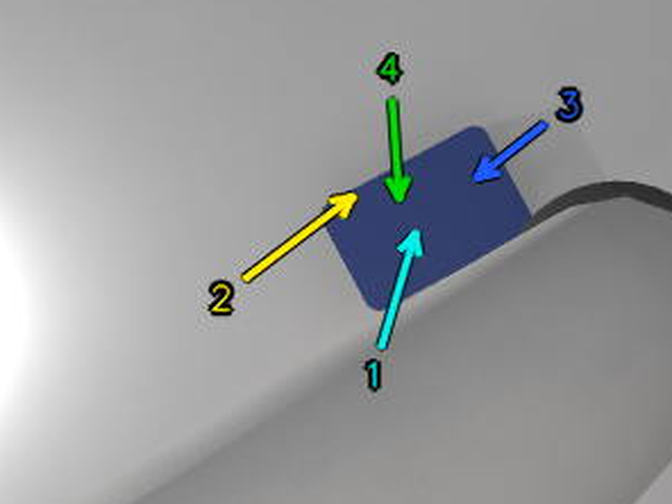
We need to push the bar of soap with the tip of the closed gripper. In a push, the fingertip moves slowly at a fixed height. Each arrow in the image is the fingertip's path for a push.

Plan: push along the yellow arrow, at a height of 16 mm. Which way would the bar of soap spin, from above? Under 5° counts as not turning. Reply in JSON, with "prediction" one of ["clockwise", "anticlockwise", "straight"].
{"prediction": "clockwise"}
